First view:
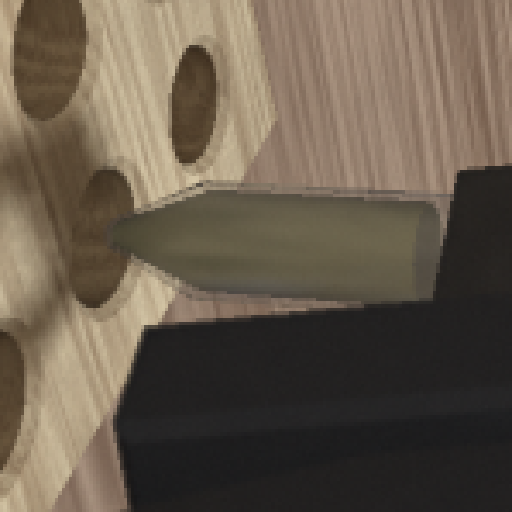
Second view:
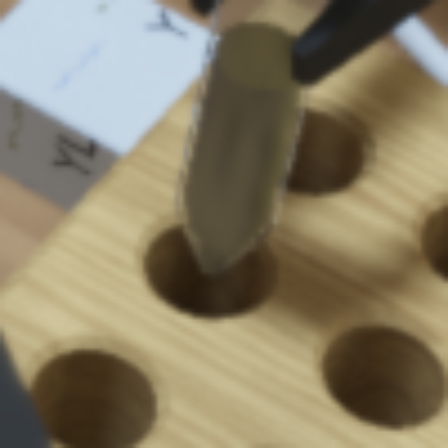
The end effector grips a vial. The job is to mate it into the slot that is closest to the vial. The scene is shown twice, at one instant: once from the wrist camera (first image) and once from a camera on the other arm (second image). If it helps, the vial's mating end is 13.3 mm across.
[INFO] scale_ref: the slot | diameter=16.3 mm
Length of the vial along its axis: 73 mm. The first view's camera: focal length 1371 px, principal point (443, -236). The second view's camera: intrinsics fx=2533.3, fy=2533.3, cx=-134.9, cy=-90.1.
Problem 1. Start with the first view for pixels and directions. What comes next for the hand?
It's lined up and straight, so push it straight in.
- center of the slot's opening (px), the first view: (112, 237)
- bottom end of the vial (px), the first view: (111, 233)
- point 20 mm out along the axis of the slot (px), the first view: (264, 247)
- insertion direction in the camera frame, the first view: [-0.96, 0.04, 0.28]
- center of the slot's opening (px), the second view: (206, 263)
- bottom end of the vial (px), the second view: (212, 265)
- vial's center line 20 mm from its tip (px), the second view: (235, 165)
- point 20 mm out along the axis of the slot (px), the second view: (229, 164)
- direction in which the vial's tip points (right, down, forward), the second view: [-0.05, 0.72, 0.69]
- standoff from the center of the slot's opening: 0.1 mm
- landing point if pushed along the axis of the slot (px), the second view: (212, 265)
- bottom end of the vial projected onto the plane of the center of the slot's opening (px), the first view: (110, 233)
